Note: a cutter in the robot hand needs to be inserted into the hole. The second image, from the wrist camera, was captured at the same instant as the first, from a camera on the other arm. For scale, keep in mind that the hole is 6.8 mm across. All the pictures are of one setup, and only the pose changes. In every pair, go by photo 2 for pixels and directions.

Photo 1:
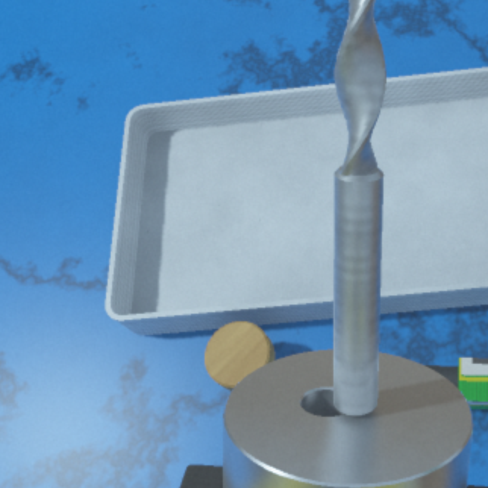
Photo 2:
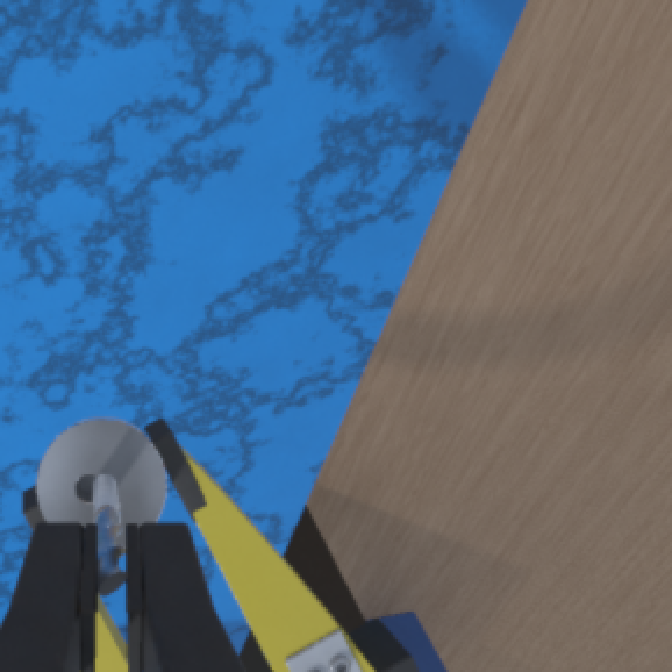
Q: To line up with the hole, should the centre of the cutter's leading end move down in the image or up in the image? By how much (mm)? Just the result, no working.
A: down, 1 mm
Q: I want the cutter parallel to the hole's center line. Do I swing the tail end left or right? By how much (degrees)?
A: left, 1 degree
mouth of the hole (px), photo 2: (89, 488)
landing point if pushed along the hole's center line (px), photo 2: (104, 484)
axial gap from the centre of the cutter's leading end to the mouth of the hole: 0 mm

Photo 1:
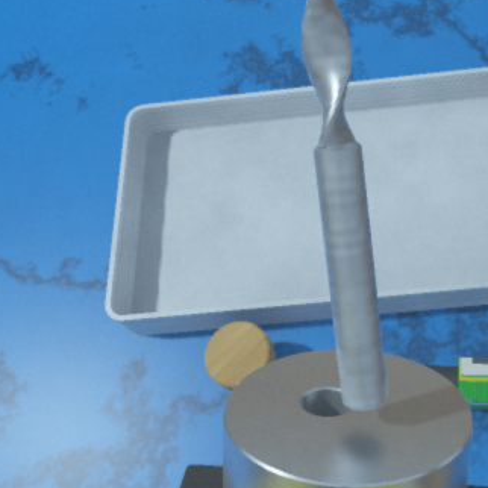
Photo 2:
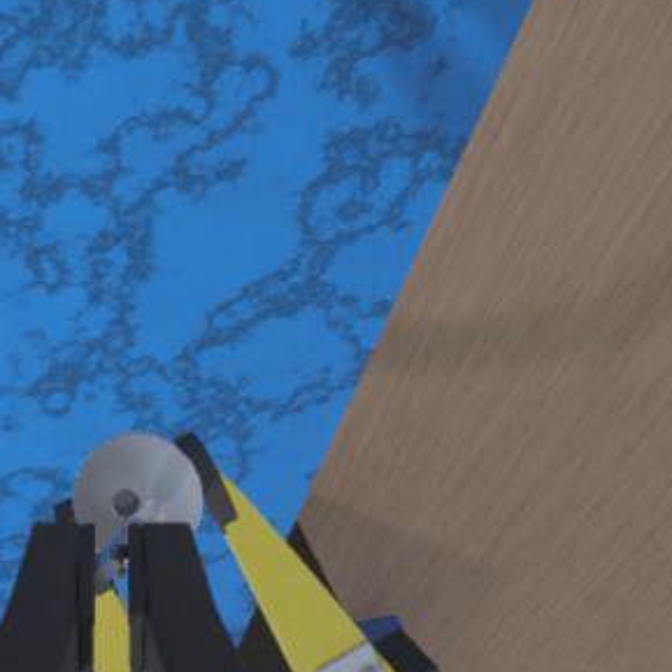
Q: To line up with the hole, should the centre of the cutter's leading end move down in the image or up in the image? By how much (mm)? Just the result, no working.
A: up, 2 mm
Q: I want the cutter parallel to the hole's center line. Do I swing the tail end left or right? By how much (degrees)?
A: right, 10 degrees
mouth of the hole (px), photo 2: (126, 503)
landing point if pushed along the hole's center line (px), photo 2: (153, 509)
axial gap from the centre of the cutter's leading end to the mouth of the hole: 3 mm

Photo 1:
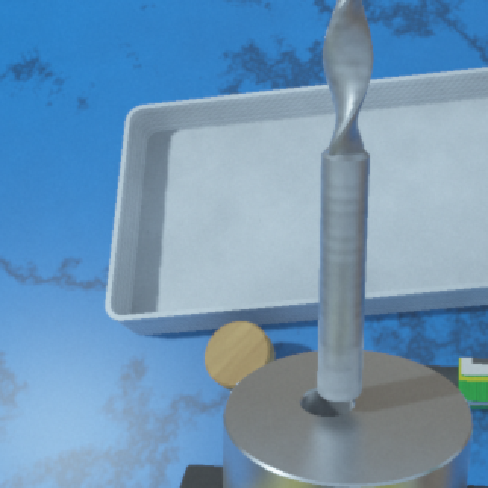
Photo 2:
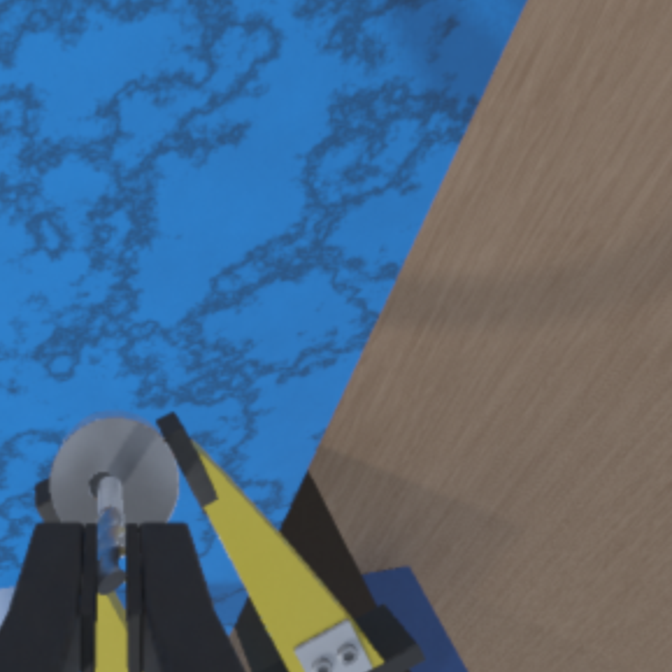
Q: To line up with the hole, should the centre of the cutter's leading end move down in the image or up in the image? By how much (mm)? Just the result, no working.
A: 0 mm
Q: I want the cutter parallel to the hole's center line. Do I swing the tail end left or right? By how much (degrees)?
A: 0 degrees
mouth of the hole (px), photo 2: (102, 485)
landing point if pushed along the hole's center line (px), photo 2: (109, 486)
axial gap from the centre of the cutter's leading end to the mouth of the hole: 2 mm
